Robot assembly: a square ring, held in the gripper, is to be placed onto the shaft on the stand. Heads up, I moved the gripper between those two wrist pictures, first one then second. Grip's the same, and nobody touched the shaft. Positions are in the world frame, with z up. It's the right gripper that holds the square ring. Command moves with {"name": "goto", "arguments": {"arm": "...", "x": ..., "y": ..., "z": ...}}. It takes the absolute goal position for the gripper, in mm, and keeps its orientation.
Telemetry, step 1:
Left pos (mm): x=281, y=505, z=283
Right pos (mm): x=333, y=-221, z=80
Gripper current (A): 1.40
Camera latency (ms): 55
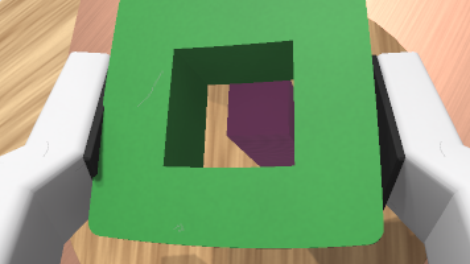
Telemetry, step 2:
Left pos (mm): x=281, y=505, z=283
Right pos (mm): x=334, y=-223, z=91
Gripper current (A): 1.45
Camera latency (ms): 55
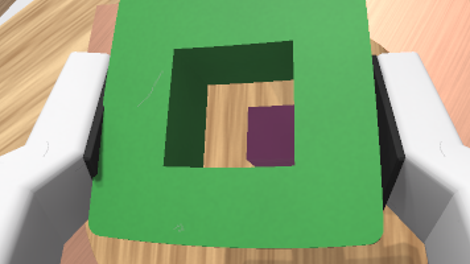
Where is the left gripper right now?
x=281, y=505, z=283
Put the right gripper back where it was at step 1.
{"name": "goto", "arguments": {"arm": "right", "x": 333, "y": -221, "z": 80}}
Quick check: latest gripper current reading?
1.45 A
